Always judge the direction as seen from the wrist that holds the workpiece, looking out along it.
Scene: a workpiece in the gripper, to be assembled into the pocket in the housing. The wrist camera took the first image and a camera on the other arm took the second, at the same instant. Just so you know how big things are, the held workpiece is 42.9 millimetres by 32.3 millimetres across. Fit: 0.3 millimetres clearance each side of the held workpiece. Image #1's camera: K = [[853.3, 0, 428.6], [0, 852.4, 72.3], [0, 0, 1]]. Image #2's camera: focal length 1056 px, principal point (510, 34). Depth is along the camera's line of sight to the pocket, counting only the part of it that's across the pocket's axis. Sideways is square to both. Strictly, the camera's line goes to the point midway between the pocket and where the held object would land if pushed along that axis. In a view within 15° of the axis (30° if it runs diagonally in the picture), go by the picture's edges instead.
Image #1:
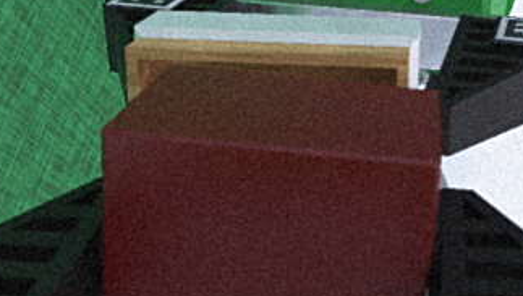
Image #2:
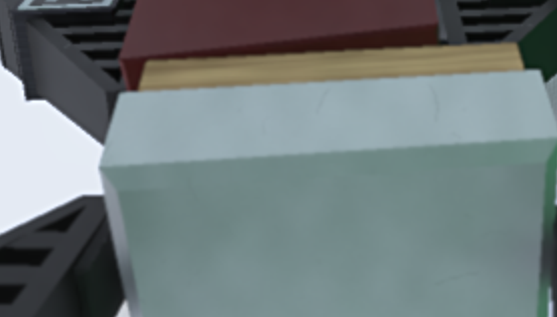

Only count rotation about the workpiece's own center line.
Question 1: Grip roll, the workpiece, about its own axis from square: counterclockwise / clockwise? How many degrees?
Clockwise, 4.0°
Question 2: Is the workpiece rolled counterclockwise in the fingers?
No
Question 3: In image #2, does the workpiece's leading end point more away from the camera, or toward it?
Toward
